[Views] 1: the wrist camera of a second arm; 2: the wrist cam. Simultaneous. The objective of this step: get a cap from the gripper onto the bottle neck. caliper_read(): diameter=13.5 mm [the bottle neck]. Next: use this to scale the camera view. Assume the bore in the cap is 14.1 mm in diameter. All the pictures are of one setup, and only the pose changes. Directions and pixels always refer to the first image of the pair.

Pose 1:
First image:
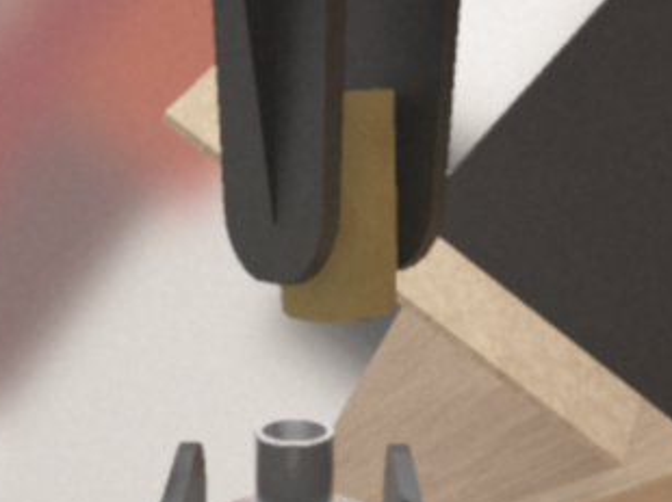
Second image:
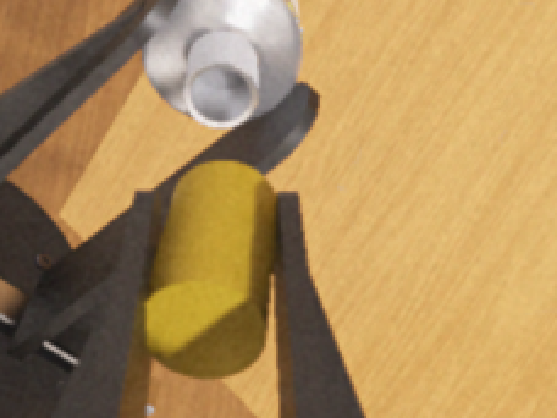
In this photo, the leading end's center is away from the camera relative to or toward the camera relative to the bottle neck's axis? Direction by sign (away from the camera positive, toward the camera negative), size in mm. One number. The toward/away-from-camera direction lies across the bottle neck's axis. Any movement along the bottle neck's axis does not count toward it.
-6
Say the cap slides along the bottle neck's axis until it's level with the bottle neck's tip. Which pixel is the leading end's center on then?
x=336, y=442

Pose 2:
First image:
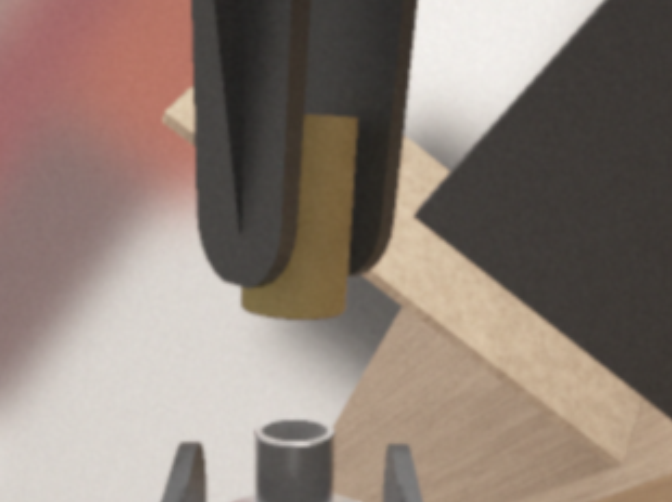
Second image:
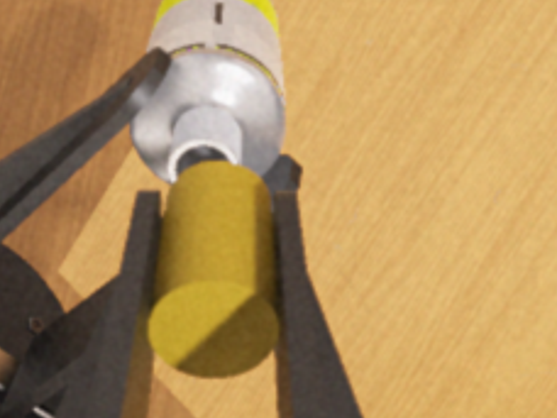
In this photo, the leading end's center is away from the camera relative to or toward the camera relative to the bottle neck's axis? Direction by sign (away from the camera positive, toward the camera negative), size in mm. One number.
6
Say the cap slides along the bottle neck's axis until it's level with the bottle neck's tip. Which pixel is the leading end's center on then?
x=292, y=419

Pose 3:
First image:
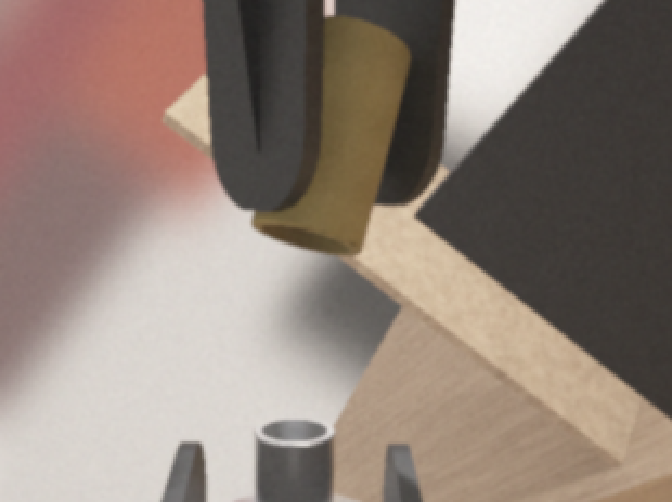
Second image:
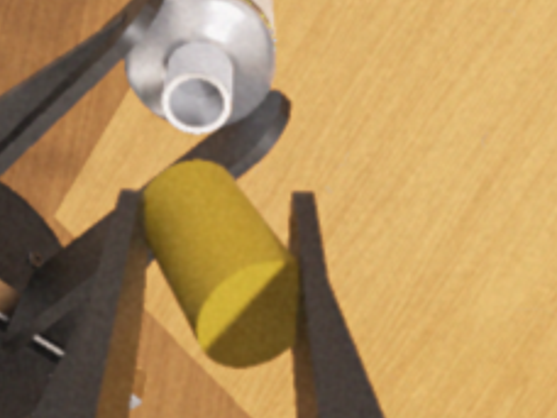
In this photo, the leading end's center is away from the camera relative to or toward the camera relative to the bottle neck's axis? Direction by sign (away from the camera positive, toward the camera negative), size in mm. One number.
-2
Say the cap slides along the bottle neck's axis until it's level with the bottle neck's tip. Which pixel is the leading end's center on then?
x=304, y=434

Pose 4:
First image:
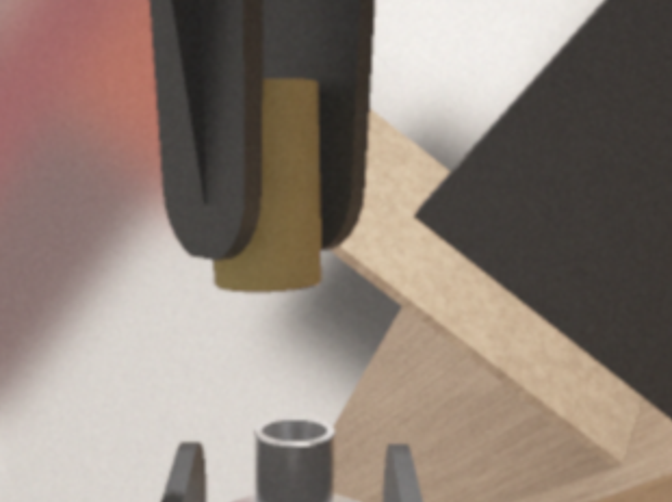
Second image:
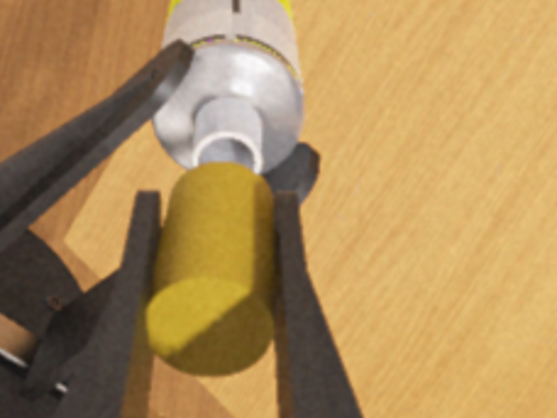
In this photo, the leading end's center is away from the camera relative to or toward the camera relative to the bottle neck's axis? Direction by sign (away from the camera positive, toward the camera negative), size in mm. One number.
4
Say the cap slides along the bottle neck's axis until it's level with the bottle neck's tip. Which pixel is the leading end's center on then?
x=268, y=421
